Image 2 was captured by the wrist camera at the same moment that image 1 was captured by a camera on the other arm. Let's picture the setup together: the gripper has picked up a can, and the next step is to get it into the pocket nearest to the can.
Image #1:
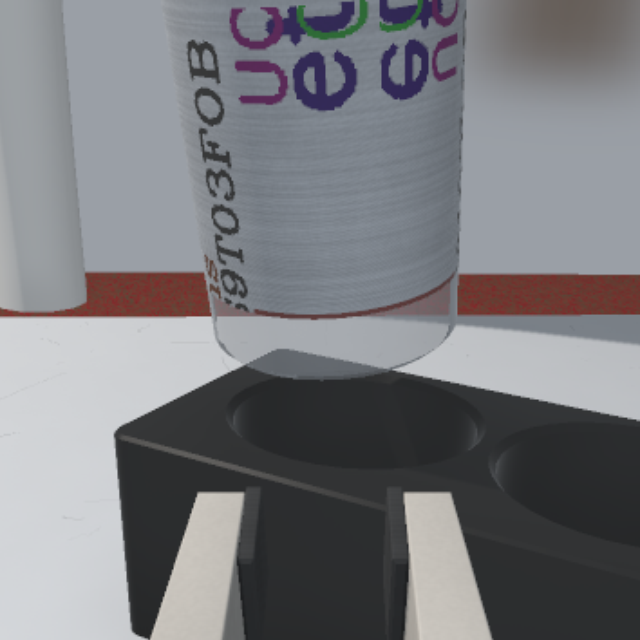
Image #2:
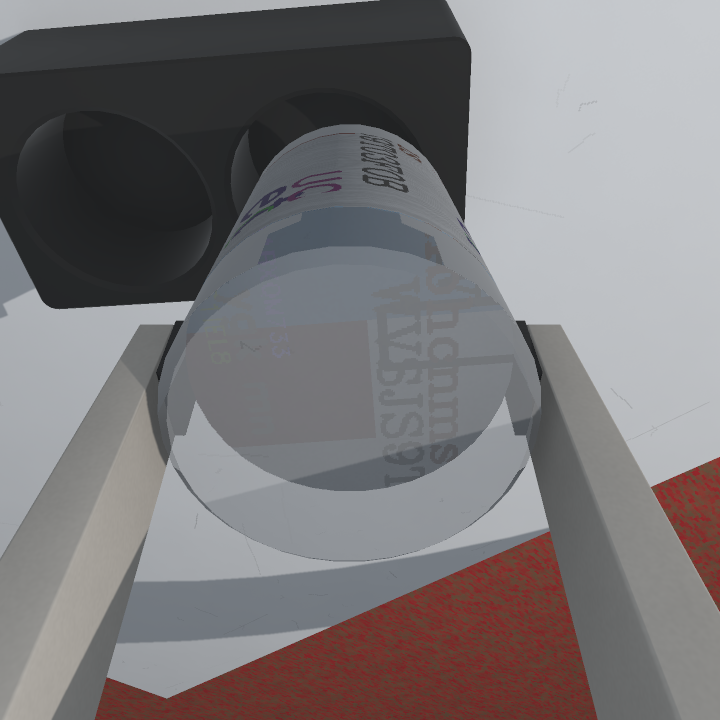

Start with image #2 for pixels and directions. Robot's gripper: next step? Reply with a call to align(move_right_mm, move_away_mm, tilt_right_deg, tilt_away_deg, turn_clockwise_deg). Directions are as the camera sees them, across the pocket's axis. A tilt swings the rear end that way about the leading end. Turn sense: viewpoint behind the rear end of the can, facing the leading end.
align(-8.3, -0.1, 0, 11, 0)

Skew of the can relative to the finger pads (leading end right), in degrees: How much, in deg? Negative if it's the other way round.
-1

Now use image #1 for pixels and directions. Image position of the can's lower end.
(335, 326)

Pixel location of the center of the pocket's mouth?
(355, 413)

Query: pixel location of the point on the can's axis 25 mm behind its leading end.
(329, 231)

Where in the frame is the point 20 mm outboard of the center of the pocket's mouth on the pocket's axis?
(360, 342)

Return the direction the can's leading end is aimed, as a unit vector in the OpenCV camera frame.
[0.06, 0.78, 0.63]

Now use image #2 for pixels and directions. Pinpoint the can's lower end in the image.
(350, 228)

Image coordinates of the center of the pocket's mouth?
(327, 195)

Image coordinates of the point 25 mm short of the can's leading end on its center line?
(350, 256)

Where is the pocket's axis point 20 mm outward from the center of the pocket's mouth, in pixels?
(324, 222)

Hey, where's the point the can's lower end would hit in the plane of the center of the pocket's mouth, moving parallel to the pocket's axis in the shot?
(351, 197)

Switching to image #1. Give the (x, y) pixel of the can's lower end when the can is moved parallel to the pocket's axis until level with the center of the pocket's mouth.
(331, 406)

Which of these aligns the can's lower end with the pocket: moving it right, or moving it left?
Right

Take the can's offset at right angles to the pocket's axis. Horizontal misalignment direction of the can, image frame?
left
